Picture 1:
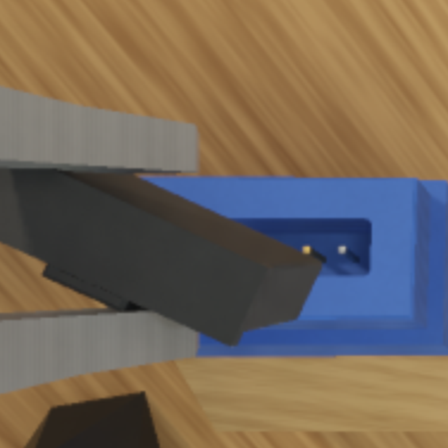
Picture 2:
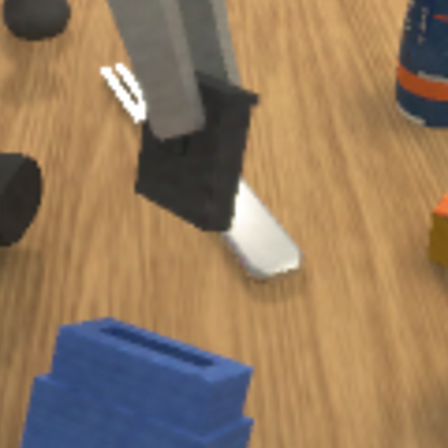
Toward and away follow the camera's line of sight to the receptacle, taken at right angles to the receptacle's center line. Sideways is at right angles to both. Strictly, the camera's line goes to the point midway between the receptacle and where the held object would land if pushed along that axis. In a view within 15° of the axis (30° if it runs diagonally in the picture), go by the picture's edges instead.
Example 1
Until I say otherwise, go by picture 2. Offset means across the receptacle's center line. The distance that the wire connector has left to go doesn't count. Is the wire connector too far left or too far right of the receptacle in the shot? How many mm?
Left, 1.1 mm

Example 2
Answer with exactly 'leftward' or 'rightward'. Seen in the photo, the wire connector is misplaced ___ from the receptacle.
leftward

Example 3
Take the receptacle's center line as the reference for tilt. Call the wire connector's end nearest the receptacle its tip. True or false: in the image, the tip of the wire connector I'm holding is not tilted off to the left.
True

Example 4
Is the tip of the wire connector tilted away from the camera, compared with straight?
Yes

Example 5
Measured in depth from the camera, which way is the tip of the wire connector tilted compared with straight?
Away from the camera

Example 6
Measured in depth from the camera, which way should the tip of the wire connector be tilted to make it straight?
Toward the camera

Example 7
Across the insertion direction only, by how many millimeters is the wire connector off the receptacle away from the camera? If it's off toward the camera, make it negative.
-4.1 mm

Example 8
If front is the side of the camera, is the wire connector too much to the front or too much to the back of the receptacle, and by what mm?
Too much to the front, 4.1 mm.

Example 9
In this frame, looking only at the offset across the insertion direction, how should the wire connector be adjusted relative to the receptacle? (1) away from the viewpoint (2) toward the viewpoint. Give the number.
1
